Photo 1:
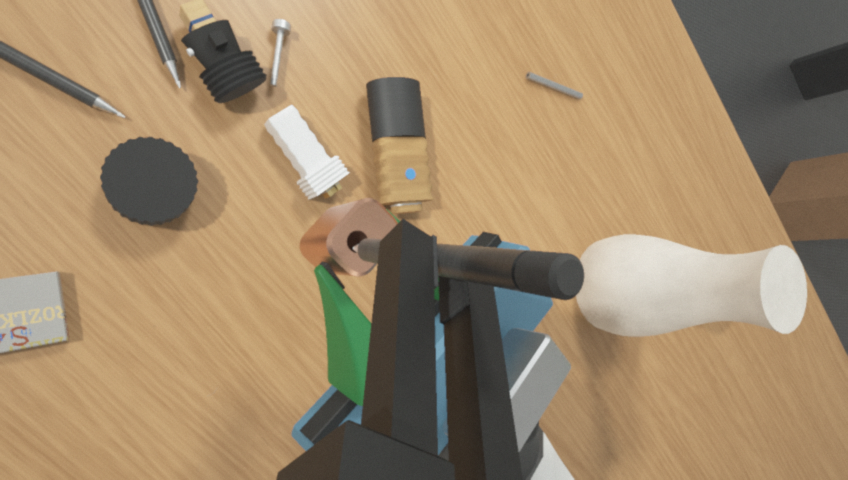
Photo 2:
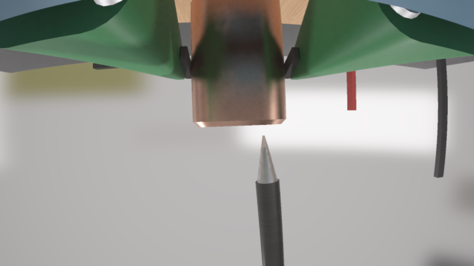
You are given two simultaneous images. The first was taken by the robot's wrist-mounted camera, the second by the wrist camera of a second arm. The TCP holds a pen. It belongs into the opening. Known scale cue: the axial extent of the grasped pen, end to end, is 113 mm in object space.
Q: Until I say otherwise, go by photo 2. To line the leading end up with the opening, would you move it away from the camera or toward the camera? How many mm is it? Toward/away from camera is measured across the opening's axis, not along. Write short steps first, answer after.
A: Photo 2: leading end at (263, 135), opening at (251, 123)
Photo 1: leading end at (353, 248), opening at (357, 241)
Let g be the gap along the axis, d the offset away from photo 2's camera, and s the offset to the right in photo 2
s ≈ 3.8 mm
In photo 2 it looks 3.9 mm out along the axis: 1.0 g - 0.04 d = 3.9
In photo 1 it looks 2.2 mm across the axis (down is positive): -0.72 d + 0.7 s = 2.2
Solving: g = 3.9 mm, d = 0.6 mm
=> toward, 0.6 mm

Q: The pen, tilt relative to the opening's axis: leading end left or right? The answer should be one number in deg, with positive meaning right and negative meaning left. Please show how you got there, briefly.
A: Leading end at (263, 135)
30 mm back along its center line: (270, 220)
If it were straight, that would be at (265, 220)
The difference has a component of 5.3 px right
At about 2.86 px/mm, that's 5.3 / 2.86 = 1.9 mm
Its back end leans asin(1.9 / 30) = 4° that way, so its leading end points left
=> -4

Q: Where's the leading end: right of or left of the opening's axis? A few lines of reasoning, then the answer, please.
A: Leading end at (263, 135), opening at (251, 123)
Gap along the axis ≈ 3.9 mm
Pushed straight in, it lands at (263, 123)
Its miss has a component of 11.7 px right
Scale that way ≈ 3.06 px/mm
Offset = 11.7 / 3.06 = 3.8 mm
=> right

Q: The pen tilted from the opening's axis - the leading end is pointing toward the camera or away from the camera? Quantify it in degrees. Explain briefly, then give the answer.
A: Leading end at (263, 135)
30 mm back along its center line: (270, 220)
If it were straight, that would be at (265, 220)
The difference has a component of 0.6 px toward the camera
At about 1.11 px/mm, that's 0.6 / 1.11 = 0.5 mm
Its back end leans asin(0.5 / 30) = 1° that way, so its leading end points away from the camera
=> away, 1 deg
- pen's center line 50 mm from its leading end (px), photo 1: (411, 255)
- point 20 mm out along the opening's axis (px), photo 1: (378, 240)
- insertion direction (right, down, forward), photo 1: [-0.48, 0.03, 0.88]
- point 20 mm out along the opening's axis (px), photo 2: (253, 183)
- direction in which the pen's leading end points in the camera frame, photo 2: [-0.10, -0.99, -0.05]
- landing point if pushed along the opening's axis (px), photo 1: (350, 248)

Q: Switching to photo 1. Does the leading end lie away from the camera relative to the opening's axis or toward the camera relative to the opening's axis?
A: toward

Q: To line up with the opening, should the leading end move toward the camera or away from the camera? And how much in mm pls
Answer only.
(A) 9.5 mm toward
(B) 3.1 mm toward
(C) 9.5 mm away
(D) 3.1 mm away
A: D

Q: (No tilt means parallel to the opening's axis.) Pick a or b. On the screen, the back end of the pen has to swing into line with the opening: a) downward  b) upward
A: b
